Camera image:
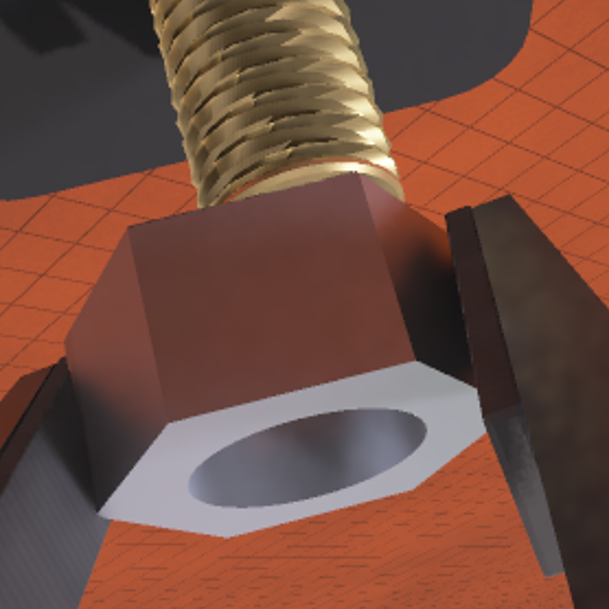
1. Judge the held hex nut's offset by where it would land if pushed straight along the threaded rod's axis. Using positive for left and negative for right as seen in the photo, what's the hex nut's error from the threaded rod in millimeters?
+6 mm

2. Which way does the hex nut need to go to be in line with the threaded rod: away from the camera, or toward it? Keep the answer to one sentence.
It needs to go away from the camera.

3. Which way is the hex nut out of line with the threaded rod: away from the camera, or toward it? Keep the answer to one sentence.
It is out of line toward the camera.
